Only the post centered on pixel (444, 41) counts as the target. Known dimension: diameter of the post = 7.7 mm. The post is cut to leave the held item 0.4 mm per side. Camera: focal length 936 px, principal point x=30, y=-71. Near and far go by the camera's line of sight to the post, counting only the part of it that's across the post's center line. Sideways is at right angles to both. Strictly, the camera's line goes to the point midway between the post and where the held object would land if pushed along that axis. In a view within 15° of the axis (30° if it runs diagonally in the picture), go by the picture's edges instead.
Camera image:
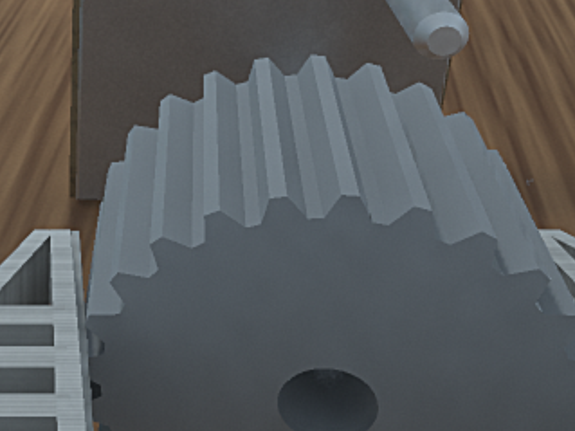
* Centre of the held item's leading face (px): x=301, y=233
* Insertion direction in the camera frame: [0.08, -0.37, 0.93]
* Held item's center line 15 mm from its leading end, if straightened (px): x=331, y=338
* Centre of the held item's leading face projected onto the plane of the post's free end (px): x=253, y=67
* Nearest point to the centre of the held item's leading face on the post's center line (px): x=558, y=204

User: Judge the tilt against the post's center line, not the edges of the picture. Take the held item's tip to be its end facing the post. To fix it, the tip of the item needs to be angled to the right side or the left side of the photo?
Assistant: It needs to be angled to the left side.

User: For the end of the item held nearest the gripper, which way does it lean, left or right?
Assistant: left

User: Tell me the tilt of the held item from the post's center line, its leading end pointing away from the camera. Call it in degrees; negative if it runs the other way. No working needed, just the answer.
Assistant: 3
